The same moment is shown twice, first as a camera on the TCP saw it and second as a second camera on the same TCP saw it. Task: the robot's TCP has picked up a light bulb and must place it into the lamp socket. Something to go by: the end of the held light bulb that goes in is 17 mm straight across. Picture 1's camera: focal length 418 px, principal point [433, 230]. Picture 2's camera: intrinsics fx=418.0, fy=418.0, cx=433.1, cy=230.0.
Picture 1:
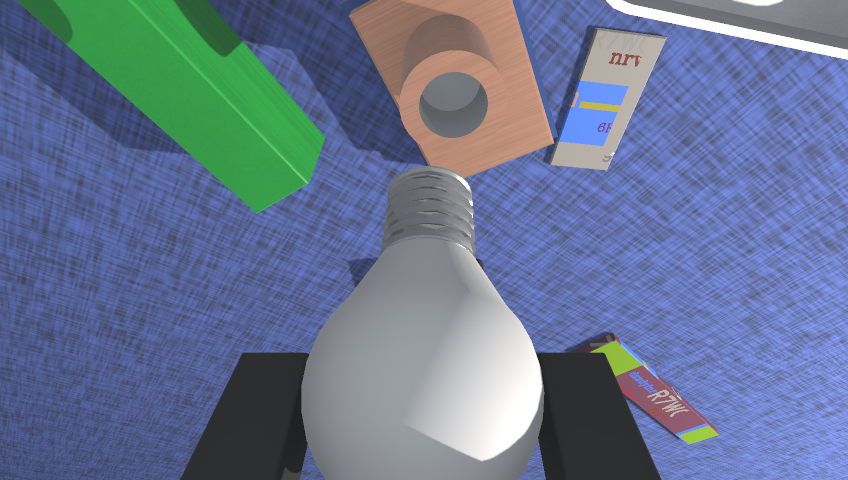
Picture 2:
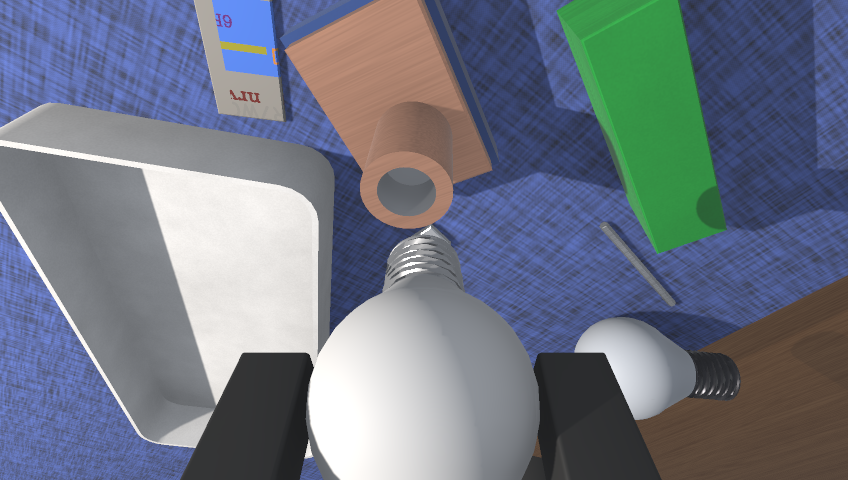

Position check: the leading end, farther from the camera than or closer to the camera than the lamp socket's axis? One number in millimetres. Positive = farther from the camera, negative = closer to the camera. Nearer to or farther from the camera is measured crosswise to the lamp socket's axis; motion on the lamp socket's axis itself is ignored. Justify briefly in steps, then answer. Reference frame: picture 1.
Picture 1: leading end at [430, 194], lamp socket at [453, 106]
Picture 2: leading end at [423, 265], lamp socket at [406, 192]
Let g be the gap along the axis, d the offset away from picture 1's camera, and s the offset to the right in picture 1
s ≈ -6.9 mm
In picture 1 it looks 15.6 mm out along the axis: 0.41 g + 0.91 d + 0.07 s = 15.6
In picture 2 it looks 15.8 mm out along the axis: 0.58 g - 0.79 d + 0.2 s = 15.8
Solving: g = 33.3 mm, d = 2.7 mm
Answer: +2.7
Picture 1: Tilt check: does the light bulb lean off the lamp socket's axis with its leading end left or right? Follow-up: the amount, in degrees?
4 degrees right
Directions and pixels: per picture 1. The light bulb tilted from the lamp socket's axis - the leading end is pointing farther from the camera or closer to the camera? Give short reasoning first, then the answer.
Leading end at [430, 194]
30 mm back along its center line: [425, 338]
If it were straight, that would be at [434, 315]
The difference has a component of 27.0 px farther from the camera
At about 4.17 px/mm, that's 27.0 / 4.17 = 6.5 mm
Its back end leans asin(6.5 / 30) = 13° that way, so its leading end points closer to the camera
Answer: closer
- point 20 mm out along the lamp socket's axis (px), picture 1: [459, 144]
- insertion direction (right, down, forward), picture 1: [-0.03, -0.64, 0.77]
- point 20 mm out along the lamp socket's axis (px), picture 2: [400, 237]
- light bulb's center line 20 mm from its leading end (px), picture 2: [423, 322]
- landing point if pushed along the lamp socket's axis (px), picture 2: [428, 183]
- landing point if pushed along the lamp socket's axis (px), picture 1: [427, 119]
